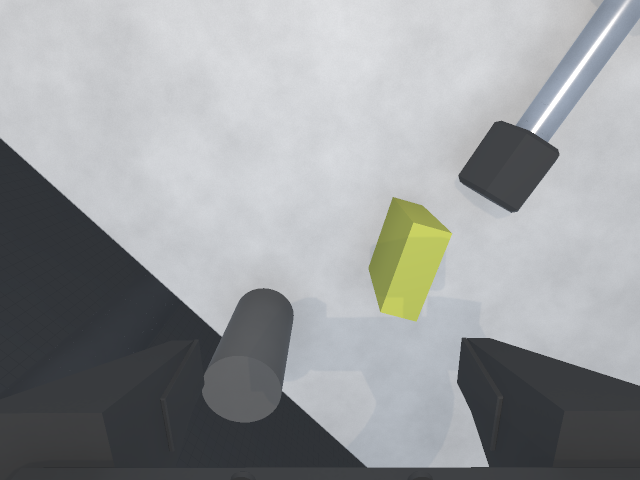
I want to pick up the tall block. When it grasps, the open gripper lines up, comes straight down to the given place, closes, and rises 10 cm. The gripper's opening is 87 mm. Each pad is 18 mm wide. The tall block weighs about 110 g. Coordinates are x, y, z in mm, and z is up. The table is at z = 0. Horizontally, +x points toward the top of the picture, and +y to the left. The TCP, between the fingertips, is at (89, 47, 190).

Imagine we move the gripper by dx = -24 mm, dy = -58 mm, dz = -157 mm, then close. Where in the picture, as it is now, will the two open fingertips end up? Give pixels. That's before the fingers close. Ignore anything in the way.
(346, 262) and (464, 260)

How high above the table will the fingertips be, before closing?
34 mm

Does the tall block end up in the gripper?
Yes
